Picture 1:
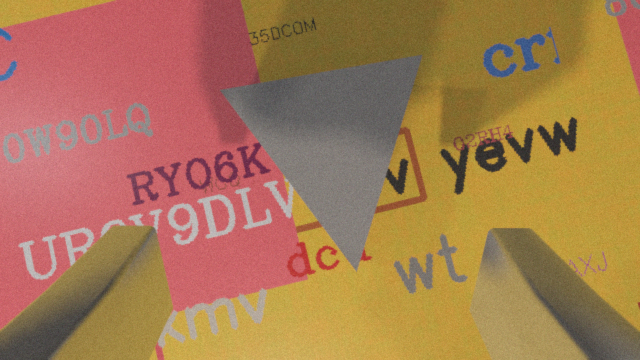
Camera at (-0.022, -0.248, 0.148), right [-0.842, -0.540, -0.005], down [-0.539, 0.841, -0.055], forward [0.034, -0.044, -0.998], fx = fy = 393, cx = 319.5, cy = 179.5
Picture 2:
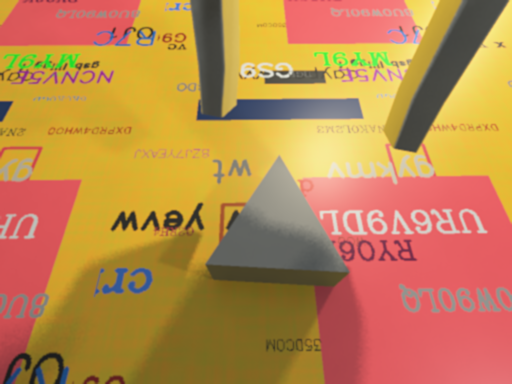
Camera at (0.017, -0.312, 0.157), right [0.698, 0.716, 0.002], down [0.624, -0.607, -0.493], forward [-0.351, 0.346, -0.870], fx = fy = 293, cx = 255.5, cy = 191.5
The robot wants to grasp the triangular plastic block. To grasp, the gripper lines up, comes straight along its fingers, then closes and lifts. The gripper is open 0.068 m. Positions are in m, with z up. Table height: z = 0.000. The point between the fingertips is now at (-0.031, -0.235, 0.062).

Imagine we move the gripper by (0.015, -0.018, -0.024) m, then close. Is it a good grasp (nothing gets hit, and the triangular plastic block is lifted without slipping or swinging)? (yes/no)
no

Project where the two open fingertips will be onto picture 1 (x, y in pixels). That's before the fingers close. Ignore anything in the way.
(189, 170) and (431, 172)
